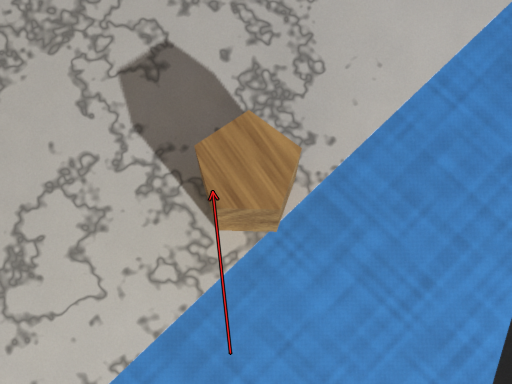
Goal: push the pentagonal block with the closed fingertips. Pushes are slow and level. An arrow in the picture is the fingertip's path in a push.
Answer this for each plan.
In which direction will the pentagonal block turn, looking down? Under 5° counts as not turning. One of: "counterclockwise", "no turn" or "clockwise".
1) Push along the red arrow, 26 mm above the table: clockwise
